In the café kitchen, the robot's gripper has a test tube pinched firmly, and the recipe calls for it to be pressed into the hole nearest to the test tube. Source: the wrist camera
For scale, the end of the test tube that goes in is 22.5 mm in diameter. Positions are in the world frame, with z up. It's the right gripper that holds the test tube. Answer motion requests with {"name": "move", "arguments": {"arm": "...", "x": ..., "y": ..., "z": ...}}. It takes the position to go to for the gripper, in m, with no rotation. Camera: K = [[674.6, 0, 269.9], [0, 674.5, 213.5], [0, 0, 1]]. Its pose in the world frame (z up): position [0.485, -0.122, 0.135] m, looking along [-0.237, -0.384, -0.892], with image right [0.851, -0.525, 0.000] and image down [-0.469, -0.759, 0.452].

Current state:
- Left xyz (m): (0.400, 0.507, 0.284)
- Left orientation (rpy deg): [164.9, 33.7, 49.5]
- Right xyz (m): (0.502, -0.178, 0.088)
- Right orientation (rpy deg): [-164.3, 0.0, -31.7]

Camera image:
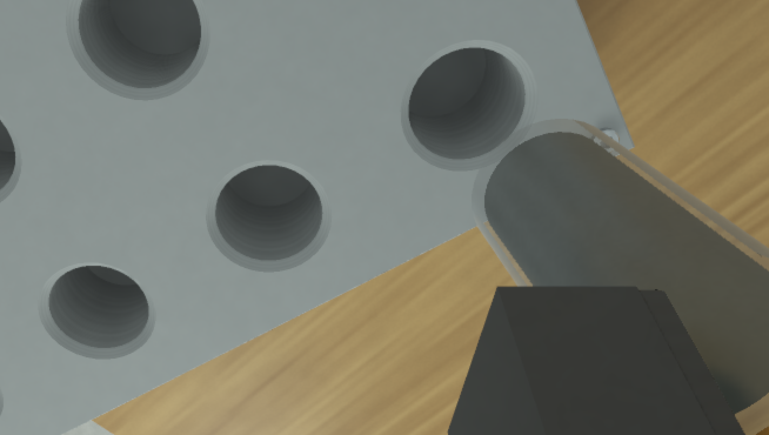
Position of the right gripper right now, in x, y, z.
(0.502, -0.178, 0.088)

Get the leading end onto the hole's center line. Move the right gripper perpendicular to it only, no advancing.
{"name": "move", "arguments": {"arm": "right", "x": 0.502, "y": -0.180, "z": 0.088}}

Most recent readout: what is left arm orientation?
[164.9, 33.7, 49.5]

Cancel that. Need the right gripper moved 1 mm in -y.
{"name": "move", "arguments": {"arm": "right", "x": 0.502, "y": -0.179, "z": 0.088}}
